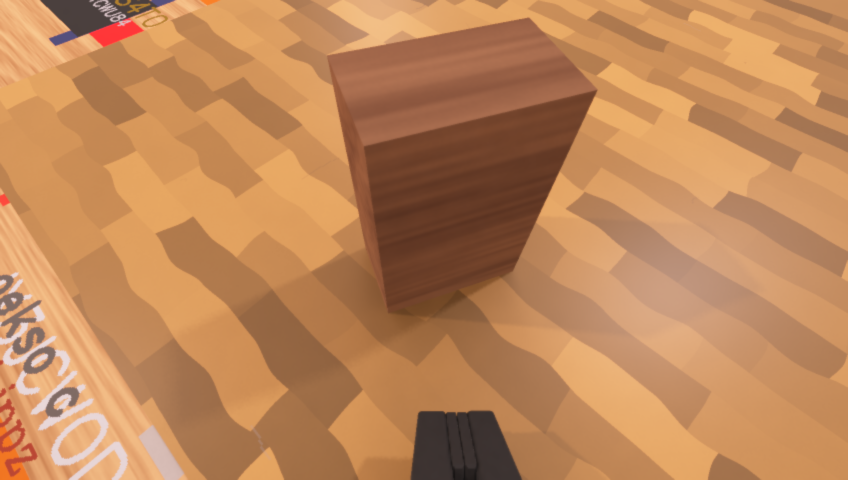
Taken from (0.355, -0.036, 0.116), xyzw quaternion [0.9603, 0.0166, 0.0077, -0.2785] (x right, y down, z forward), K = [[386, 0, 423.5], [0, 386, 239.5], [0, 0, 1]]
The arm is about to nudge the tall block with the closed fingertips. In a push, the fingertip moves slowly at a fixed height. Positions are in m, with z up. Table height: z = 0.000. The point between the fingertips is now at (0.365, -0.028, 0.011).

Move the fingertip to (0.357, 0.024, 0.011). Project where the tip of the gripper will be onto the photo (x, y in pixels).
(427, 258)

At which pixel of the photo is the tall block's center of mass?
(445, 193)

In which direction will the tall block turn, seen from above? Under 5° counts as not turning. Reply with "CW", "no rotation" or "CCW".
CW

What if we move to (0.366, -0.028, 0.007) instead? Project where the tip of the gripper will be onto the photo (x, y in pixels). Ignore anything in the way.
(458, 448)

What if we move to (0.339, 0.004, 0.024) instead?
(356, 298)
